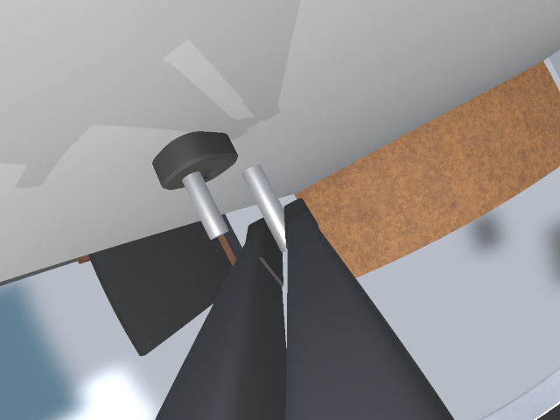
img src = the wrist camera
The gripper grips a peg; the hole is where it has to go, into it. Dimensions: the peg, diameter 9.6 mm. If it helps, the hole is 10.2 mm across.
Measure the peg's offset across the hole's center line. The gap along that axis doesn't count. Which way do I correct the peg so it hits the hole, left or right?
left

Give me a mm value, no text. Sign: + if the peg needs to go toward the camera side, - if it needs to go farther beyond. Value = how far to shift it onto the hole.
-17.5
